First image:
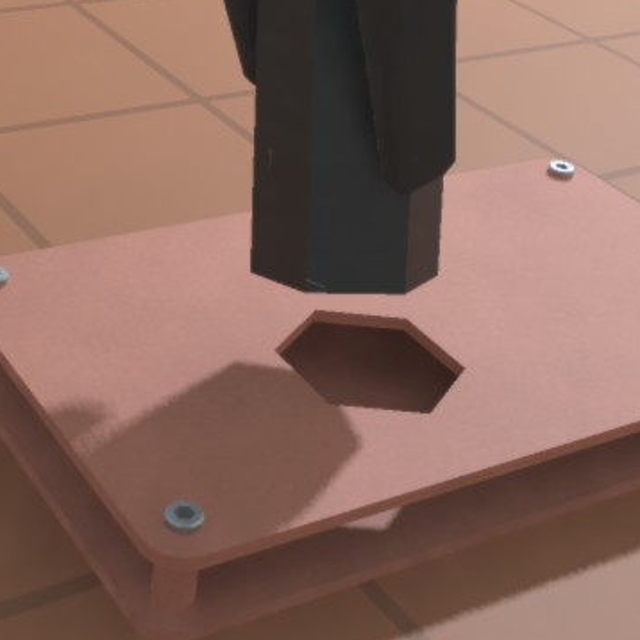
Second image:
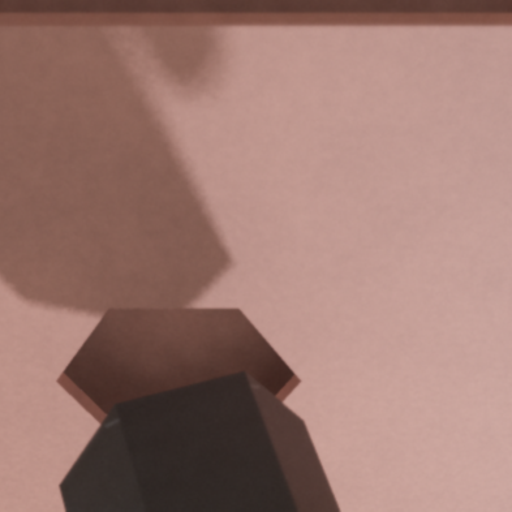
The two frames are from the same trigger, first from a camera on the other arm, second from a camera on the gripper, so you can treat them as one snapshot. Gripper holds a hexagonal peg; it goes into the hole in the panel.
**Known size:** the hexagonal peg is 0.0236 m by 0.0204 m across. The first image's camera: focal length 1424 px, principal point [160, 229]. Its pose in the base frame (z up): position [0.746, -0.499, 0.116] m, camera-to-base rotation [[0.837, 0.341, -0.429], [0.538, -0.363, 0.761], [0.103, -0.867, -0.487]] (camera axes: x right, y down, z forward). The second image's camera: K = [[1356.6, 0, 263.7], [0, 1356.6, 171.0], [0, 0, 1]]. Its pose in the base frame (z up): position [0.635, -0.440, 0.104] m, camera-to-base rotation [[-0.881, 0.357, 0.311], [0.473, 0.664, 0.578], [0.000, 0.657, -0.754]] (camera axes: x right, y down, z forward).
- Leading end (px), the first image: [344, 274]
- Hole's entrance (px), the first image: [370, 359]
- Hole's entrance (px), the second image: [178, 381]
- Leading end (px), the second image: [183, 452]
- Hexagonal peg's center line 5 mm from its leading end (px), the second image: [198, 497]
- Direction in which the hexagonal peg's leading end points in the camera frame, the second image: [-0.31, -0.68, 0.67]
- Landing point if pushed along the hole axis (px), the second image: [189, 342]
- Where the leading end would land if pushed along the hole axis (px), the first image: [326, 362]
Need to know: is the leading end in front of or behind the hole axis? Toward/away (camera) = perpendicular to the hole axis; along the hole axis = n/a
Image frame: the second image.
In front
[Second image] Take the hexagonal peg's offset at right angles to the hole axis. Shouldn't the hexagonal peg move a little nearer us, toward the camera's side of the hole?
No
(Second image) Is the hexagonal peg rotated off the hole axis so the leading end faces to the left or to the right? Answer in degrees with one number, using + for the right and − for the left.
-18
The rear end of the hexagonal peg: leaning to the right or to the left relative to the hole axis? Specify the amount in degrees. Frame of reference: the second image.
Right, 18°
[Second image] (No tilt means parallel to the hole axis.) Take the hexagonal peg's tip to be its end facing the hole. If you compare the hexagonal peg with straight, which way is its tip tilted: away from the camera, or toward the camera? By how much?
Toward the camera, 3 degrees
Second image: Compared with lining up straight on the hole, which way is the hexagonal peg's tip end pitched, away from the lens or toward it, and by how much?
Toward the lens, 3°
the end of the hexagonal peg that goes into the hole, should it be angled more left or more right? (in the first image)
left
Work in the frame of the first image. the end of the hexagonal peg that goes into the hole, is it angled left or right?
right
